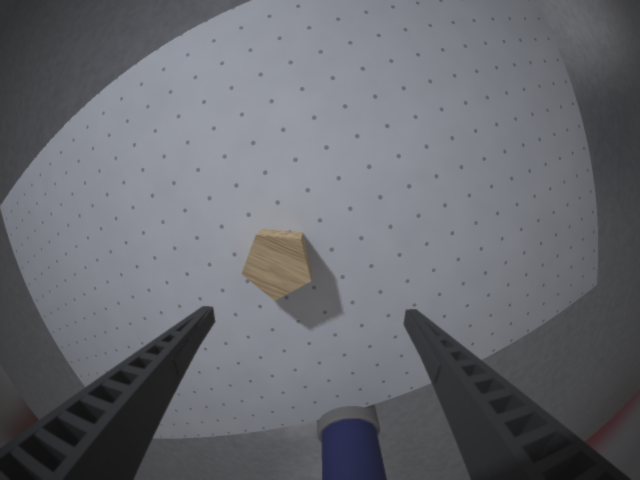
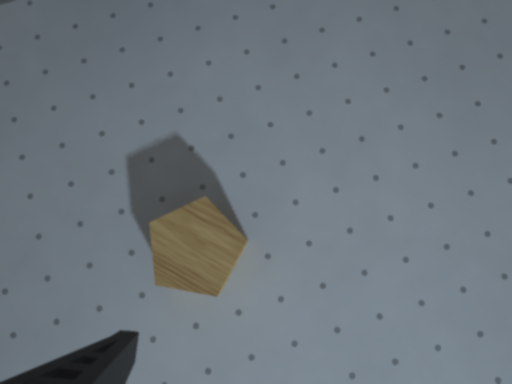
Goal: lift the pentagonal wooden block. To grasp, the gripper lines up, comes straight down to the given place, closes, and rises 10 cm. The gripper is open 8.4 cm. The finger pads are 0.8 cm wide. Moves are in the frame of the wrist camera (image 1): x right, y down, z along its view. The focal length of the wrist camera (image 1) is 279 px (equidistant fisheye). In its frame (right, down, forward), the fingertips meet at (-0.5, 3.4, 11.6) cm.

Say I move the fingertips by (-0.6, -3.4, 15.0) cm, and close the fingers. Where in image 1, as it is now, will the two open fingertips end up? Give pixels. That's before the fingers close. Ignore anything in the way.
(265, 239) and (352, 240)

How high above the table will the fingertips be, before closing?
1.3 cm

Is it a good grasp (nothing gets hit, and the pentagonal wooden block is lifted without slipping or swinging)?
No

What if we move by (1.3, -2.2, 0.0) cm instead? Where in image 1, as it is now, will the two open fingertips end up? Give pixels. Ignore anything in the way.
(240, 267) and (433, 268)

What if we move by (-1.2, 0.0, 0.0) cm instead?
(190, 312) and (377, 318)

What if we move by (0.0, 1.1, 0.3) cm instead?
(218, 335) and (401, 338)

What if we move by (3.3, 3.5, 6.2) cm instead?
(298, 342) and (420, 339)
